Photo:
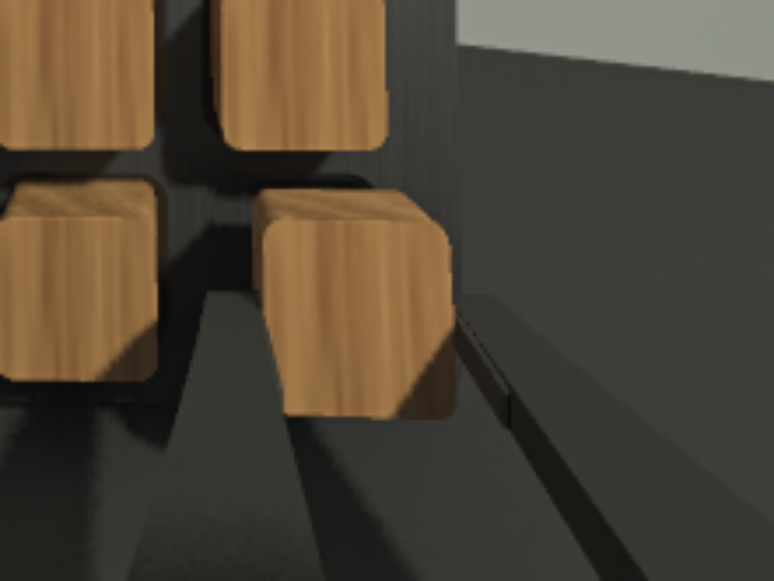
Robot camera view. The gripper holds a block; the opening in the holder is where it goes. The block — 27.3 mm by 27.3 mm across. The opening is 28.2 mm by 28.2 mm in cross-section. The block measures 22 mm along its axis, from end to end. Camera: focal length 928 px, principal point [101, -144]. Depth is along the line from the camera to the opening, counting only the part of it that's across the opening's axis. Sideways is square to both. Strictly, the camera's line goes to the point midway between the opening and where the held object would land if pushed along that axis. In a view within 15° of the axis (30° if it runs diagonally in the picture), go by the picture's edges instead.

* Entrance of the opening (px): [291, 261]
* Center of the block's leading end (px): [334, 273]
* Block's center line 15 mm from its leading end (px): [349, 301]
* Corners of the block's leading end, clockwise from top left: [251, 188], [412, 191], [420, 361], [255, 356]
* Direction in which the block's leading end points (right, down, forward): [0.09, 0.15, 0.99]
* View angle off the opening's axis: 23°
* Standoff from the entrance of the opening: 12.6 mm
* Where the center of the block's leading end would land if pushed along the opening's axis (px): [320, 244]
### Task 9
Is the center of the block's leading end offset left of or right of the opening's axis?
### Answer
Right
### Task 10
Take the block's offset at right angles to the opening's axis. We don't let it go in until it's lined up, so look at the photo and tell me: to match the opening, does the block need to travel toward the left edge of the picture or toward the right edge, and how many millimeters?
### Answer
Toward the left edge, 6.1 mm
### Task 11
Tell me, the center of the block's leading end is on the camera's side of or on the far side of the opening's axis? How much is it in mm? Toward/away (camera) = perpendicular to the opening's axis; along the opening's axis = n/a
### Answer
0.9 mm to the camera's side
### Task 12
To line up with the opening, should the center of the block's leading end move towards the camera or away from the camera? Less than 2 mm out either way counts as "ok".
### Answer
ok
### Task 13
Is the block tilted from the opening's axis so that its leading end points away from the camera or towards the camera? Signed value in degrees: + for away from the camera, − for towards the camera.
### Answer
7
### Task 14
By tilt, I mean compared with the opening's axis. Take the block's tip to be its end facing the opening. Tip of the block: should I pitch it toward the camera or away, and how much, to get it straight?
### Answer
Toward, 7°
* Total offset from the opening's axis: 6.2 mm
